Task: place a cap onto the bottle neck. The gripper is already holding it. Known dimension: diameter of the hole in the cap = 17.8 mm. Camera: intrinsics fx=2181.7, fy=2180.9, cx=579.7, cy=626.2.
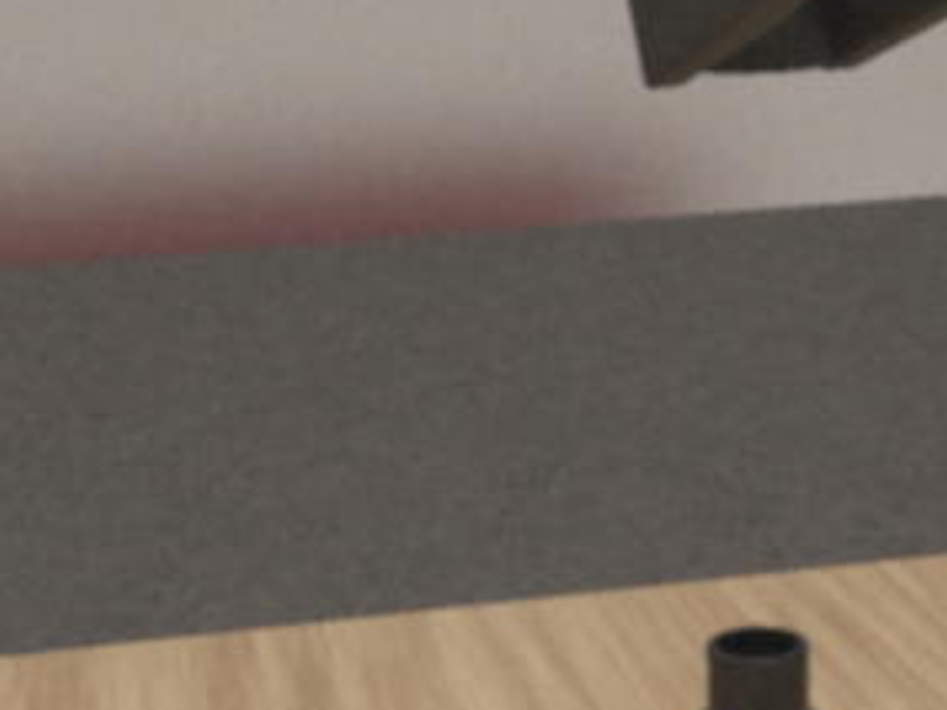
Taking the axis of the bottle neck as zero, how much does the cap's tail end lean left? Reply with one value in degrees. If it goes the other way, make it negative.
0
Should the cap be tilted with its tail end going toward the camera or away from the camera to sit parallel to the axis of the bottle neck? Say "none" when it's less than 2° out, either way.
none
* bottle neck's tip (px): (757, 643)
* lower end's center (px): (754, 64)
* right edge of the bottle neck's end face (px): (809, 642)
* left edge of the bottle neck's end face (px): (705, 643)
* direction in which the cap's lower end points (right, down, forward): [0.04, 0.94, 0.35]
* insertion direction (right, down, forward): [0.04, 0.93, 0.35]
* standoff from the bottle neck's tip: 86.2 mm
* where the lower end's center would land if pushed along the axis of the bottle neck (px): (759, 644)
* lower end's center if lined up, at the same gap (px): (751, 64)
